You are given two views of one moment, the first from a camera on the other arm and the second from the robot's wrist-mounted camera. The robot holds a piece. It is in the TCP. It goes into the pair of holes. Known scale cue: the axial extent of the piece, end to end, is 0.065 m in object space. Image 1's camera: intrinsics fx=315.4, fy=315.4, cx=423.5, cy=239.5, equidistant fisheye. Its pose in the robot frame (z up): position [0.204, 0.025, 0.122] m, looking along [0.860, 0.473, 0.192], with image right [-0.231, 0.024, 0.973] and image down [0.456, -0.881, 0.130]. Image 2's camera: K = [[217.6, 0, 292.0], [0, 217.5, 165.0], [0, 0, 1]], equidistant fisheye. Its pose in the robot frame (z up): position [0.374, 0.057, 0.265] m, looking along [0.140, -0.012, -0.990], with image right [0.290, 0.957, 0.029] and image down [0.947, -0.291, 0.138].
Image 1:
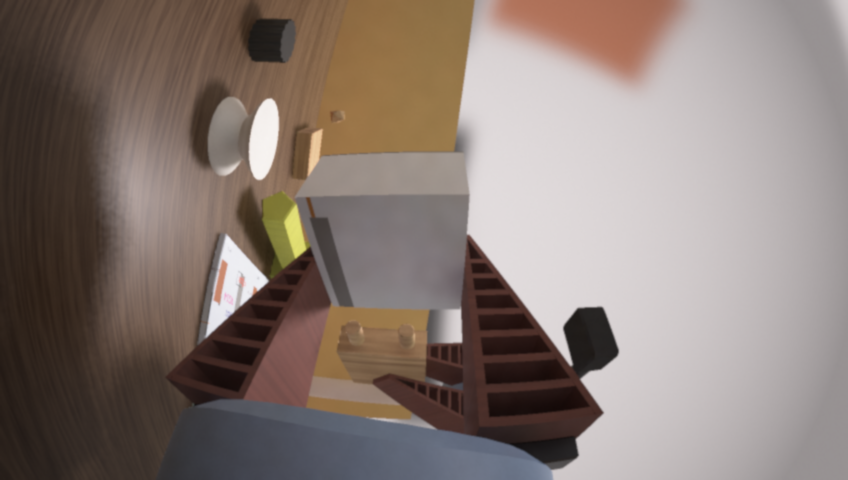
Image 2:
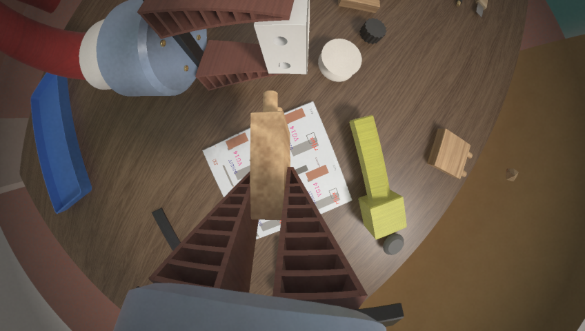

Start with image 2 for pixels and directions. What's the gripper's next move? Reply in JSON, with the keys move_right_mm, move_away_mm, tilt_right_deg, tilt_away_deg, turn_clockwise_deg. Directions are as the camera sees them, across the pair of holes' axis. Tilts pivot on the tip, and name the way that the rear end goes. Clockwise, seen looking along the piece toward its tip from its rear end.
{"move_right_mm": 2.1, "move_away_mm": -10.0, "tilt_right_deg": -5, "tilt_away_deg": -2, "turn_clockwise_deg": 0}

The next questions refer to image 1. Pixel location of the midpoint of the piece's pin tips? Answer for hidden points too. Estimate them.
(379, 328)

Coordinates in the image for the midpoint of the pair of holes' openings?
(393, 285)

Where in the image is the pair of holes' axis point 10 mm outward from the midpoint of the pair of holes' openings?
(396, 300)

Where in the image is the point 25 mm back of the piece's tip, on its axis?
(384, 350)

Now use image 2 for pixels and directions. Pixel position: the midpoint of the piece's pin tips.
(273, 101)

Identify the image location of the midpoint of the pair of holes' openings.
(282, 54)

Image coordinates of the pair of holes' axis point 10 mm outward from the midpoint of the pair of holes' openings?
(280, 67)

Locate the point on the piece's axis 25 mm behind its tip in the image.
(273, 142)

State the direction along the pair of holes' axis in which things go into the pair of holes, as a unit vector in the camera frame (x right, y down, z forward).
[0.07, -0.99, 0.12]

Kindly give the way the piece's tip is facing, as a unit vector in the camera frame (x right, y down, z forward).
[-0.02, -1.00, 0.08]

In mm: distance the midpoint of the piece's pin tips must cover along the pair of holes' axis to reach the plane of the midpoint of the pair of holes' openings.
27.9 mm

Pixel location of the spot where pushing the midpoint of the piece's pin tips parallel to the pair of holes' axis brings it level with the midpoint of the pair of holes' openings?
(277, 62)

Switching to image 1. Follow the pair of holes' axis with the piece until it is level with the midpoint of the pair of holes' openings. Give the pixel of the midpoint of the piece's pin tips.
(369, 291)

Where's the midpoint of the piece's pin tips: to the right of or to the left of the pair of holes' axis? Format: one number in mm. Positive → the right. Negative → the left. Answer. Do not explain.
-10.2
